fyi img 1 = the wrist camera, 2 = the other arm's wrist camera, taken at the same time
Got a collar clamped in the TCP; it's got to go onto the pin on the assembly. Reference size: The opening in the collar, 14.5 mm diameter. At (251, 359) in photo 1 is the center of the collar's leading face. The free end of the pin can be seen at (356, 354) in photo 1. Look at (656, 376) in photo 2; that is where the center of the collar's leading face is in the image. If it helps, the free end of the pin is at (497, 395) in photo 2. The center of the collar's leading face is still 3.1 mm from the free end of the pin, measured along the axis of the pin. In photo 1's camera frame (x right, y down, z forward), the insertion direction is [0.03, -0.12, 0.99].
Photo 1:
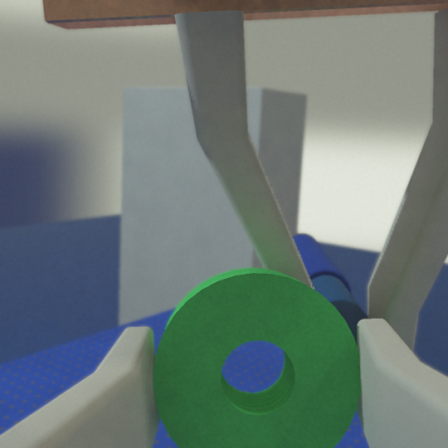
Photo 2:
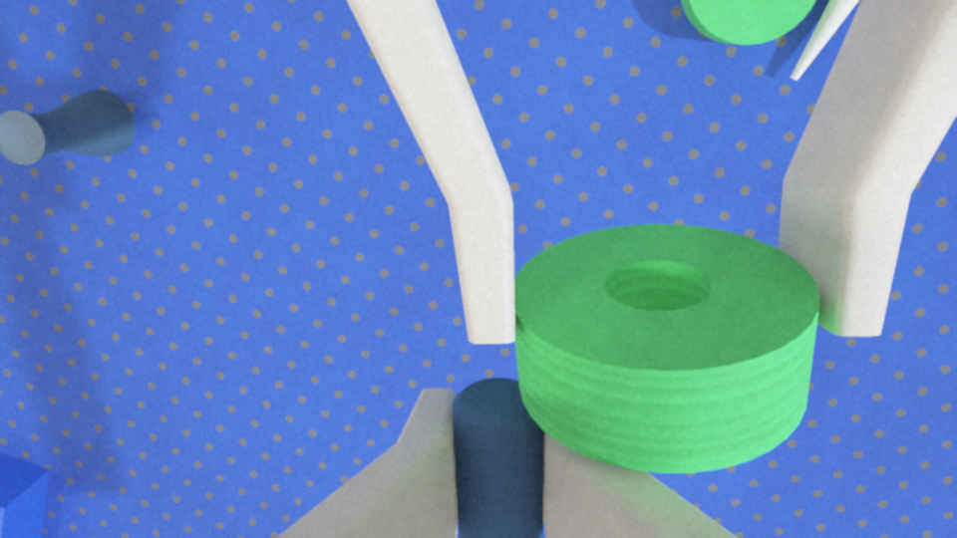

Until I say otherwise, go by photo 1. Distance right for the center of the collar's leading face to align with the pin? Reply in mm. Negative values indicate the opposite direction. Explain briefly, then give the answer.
Leading end at (251, 359), pin at (356, 354)
Gap along the axis ≈ 3.1 mm
Pushed straight on, it lands at (251, 355)
Its miss has a component of 101.2 px left
Scale that way ≈ 4.44 px/mm
Offset = 101.2 / 4.44 = 22.8 mm
Final answer: 22.8
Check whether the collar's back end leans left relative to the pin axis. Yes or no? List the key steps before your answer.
Leading end at (251, 359)
10 mm back along its center line: (255, 370)
If it were straight, that would be at (252, 376)
The difference has a component of 5.0 px right
At about 4.88 px/mm, that's 5.0 / 4.88 = 1.0 mm
Its back end leans asin(1.0 / 10) = 6° that way, so its leading end points left
Final answer: no
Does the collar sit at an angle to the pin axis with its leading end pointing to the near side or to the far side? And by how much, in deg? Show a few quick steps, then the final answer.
If it were straight, the collar would be seen about 20° from end-on
It's seen about 13° from end-on
Its back end leans 20 - 13 = 7° to the near side, so its leading end points to the far side
Final answer: far side, 7°
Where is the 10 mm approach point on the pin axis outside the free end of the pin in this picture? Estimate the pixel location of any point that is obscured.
(365, 371)
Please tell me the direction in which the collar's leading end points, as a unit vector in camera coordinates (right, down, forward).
[-0.04, 0.01, 1.00]
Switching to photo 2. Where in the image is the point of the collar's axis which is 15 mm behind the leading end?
(657, 288)
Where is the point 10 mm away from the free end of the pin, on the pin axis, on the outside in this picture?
(496, 335)
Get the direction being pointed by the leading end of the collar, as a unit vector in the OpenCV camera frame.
[0.11, 0.89, 0.45]
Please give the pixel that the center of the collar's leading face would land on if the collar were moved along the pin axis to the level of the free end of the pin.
(655, 394)
